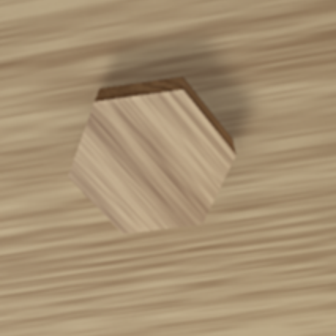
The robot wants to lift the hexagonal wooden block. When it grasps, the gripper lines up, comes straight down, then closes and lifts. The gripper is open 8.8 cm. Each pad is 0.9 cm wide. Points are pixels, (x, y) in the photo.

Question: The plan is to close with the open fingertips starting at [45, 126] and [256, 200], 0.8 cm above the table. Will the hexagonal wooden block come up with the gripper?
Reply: Yes.
